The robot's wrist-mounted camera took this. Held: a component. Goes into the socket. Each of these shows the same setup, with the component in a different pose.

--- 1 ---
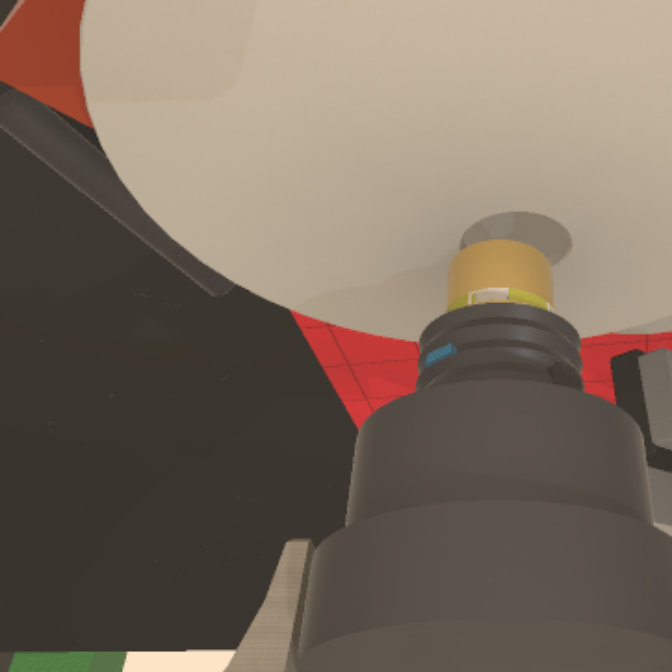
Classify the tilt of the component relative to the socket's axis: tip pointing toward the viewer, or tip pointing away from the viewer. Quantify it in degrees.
0 degrees
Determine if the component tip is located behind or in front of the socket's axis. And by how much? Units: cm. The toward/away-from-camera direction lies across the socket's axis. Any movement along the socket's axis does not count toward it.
behind, 0.49 cm
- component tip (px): [500, 269]

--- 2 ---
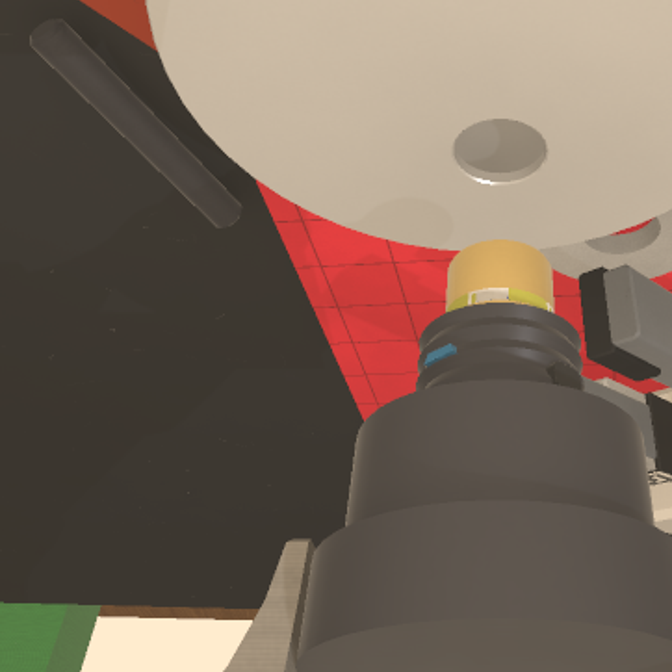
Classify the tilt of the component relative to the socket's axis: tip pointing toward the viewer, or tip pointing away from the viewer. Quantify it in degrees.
0 degrees
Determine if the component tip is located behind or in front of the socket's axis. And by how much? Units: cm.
0.00 cm
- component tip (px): [500, 269]

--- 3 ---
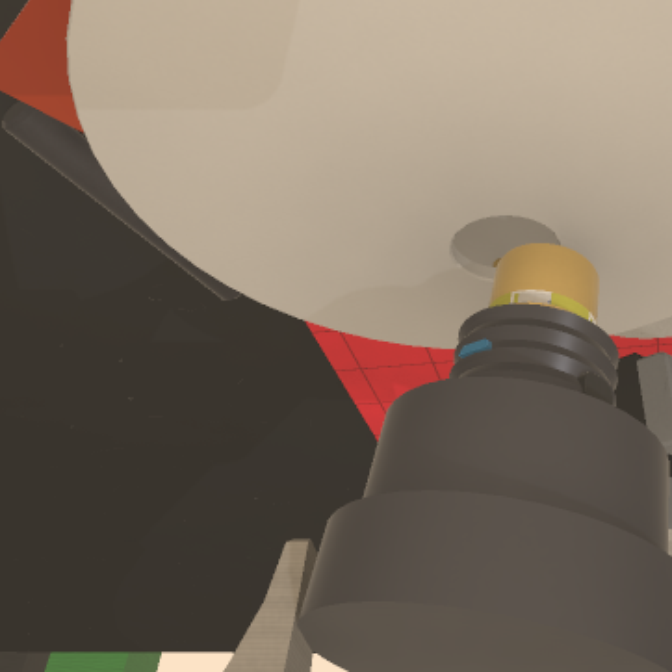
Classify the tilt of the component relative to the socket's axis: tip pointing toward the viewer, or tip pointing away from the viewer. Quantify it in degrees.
away, 1 degree
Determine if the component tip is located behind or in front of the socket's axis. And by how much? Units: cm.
behind, 0.47 cm
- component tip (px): [548, 274]

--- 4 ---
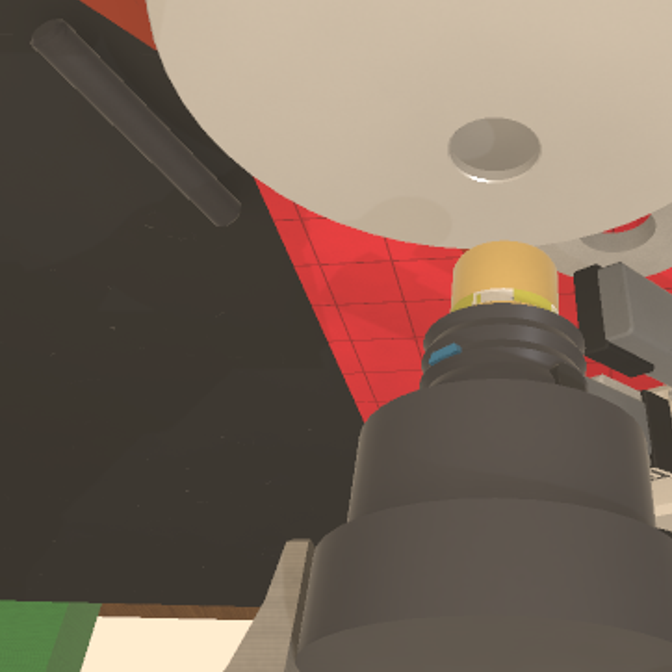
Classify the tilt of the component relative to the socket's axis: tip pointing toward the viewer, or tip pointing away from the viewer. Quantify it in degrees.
0 degrees
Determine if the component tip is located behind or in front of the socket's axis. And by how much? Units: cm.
in front, 0.12 cm
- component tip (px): [505, 270]

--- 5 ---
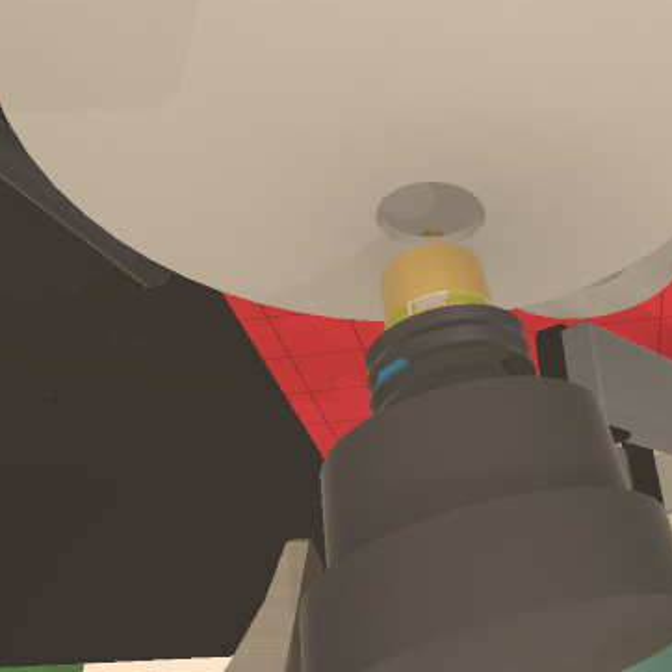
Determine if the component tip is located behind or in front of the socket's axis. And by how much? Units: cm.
behind, 0.60 cm
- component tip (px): [431, 274]
